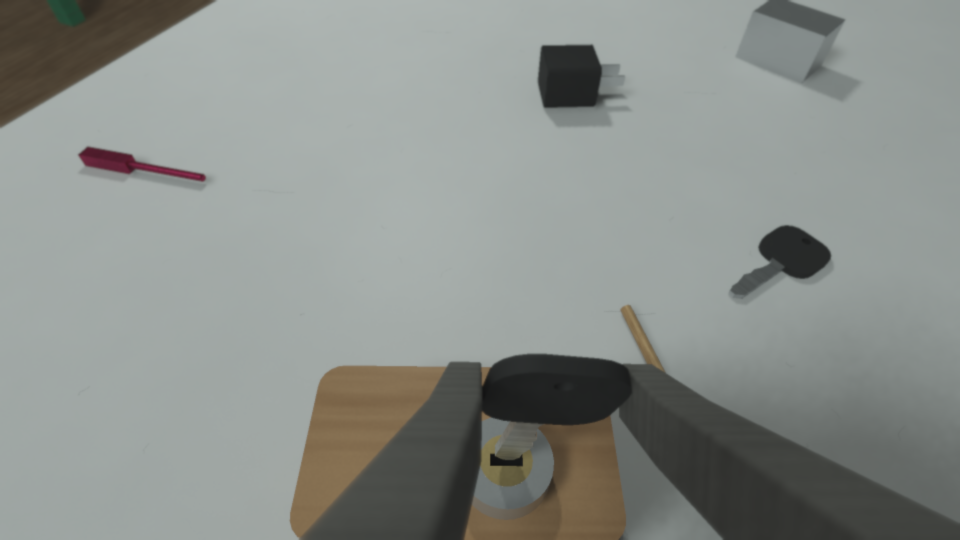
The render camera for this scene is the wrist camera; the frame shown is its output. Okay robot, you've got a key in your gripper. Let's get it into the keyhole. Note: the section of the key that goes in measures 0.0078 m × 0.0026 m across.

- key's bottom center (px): (507, 454)
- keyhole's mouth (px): (506, 459)
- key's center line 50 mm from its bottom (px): (560, 382)
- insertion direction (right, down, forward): [-0.01, 0.65, 0.76]
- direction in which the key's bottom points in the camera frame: [-0.15, 0.54, 0.82]
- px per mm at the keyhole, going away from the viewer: 3.7
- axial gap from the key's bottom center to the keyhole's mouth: 1.3 mm
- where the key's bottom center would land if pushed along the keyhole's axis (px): (507, 456)

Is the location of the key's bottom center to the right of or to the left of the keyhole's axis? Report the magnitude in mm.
right, 0.2 mm

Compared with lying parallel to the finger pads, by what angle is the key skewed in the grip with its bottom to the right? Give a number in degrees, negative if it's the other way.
-8

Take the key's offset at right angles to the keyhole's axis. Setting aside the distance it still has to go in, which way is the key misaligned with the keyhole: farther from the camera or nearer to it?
Farther

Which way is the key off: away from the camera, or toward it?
away

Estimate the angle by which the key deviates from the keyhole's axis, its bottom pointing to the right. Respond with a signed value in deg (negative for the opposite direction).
-9

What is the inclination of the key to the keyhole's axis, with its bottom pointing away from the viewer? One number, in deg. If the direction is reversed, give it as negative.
5

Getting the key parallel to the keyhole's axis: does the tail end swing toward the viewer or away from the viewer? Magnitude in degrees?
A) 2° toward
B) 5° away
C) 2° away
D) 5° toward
B
